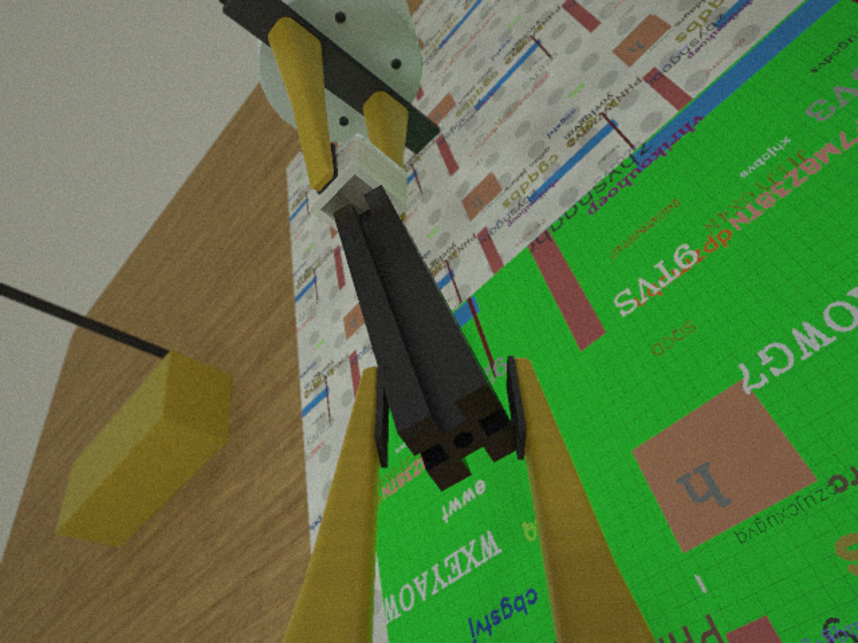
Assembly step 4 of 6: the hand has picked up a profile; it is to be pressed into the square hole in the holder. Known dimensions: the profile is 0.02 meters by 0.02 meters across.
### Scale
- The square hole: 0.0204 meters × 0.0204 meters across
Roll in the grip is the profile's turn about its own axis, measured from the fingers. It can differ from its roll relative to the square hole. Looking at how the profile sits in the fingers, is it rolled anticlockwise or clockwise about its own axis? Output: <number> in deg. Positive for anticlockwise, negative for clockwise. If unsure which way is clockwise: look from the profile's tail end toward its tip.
23
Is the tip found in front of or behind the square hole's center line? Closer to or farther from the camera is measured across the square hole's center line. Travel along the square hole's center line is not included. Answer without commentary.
in front
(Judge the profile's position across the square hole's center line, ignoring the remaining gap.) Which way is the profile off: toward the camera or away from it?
Toward the camera, 2 mm.
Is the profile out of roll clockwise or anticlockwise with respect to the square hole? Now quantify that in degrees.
21 degrees clockwise
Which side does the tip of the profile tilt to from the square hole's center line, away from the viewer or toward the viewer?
away
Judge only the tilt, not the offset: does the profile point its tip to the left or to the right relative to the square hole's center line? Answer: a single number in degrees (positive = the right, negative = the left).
-10
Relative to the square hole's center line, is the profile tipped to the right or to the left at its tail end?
right
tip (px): (370, 221)
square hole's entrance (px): (358, 208)
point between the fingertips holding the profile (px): (446, 375)
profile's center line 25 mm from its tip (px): (382, 249)
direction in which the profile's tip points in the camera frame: [-0.23, -0.50, 0.83]
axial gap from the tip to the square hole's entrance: 10 mm
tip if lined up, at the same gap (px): (357, 223)
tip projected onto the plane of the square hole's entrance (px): (372, 206)
